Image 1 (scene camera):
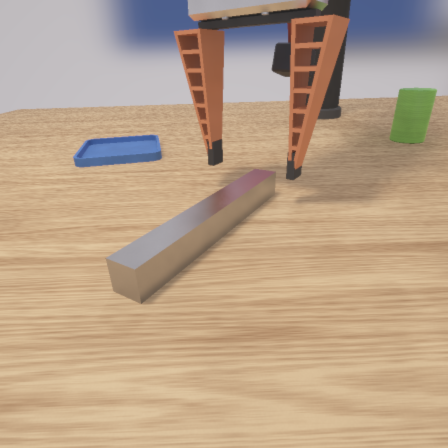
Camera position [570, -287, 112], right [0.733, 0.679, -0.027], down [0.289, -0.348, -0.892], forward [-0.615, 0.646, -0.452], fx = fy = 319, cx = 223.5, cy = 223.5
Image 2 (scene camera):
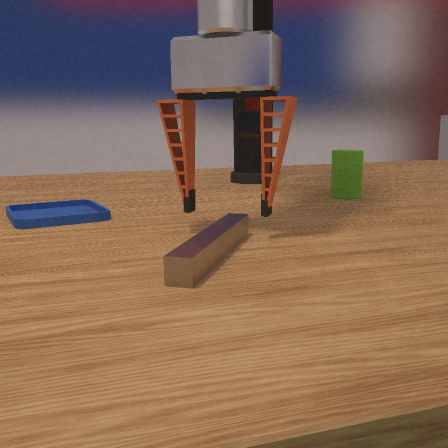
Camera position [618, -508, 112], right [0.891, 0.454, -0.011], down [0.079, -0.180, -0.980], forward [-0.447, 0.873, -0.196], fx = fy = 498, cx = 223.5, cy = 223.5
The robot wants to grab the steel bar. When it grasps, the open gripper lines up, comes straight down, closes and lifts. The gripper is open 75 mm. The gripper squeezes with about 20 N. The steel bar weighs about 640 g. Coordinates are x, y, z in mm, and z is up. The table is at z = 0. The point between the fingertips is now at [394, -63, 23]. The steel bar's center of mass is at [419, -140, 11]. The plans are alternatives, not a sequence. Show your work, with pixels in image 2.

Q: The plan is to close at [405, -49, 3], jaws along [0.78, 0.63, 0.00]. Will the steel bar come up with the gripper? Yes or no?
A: Open fingertips: [207, 232] and [277, 228]
Their height above the table: 3 mm
Way in: clear.
The fingers overlap it by 19 mm from their tips.
They meet a corner or a slope.
That's too steep for friction to hold.
Answer: No

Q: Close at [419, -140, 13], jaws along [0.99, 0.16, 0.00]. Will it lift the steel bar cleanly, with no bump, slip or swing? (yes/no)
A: Open fingertips: [174, 238] and [256, 244]
Their height above the table: 13 mm
Way in: clear.
The fingers overlap it by 9 mm from their tips.
Width at the pads: 21 mm
Once gripped, the pads press on it head-on.
Weight: about 640 g
Center of mass: [214, 243], 1 mm horizontally from the middle of where it's gripped
The pads can hold that.
Answer: yes

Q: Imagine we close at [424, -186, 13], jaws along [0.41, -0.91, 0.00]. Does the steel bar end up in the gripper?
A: Open fingertips: [185, 267] and [197, 242]
Their height above the table: 13 mm
Way in: a finger hits the steel bar at [174, 256].
Answer: No
